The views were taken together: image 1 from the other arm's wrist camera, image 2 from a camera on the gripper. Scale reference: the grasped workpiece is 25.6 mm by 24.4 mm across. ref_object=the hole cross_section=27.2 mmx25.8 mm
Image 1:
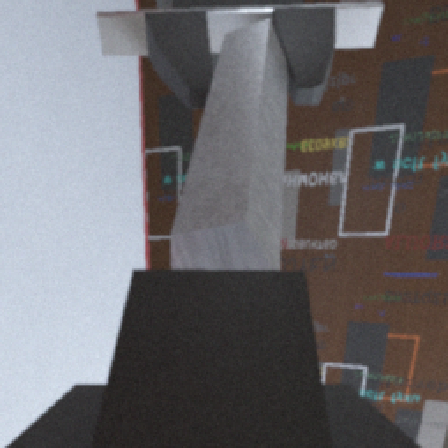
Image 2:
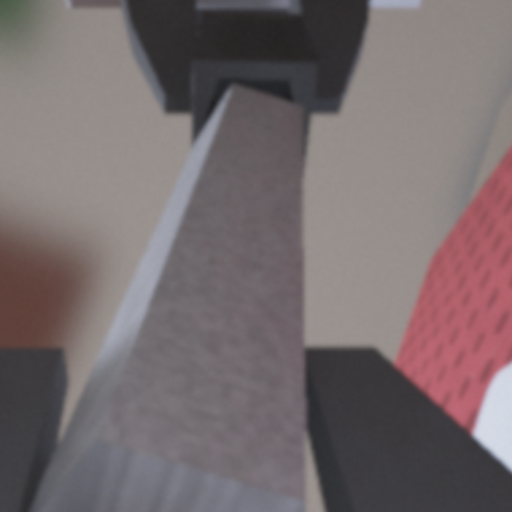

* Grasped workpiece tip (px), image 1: (219, 272)
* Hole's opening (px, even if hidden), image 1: (217, 335)
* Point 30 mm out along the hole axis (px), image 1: (220, 249)
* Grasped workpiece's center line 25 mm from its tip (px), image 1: (229, 208)
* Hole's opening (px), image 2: (250, 129)
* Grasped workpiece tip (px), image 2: (252, 144)
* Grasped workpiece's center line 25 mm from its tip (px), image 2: (244, 181)
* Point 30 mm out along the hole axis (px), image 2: (252, 175)
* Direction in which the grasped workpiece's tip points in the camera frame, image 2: [0.14, -0.61, 0.78]
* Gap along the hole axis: 18 mm
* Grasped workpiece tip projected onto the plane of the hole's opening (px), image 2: (250, 120)
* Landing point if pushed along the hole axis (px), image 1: (217, 327)

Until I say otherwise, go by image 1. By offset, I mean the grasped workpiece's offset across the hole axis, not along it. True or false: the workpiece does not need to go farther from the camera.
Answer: False

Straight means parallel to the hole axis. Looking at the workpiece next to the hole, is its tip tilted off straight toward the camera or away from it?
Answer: Its tip is tilted off away from the camera.

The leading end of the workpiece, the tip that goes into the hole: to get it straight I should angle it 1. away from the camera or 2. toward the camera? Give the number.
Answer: 2

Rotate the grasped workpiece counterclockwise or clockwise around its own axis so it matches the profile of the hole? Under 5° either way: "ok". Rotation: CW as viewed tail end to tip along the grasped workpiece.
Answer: Counterclockwise

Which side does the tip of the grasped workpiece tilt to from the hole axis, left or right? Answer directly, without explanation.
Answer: Left

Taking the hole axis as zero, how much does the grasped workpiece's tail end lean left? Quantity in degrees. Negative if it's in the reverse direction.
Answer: -4
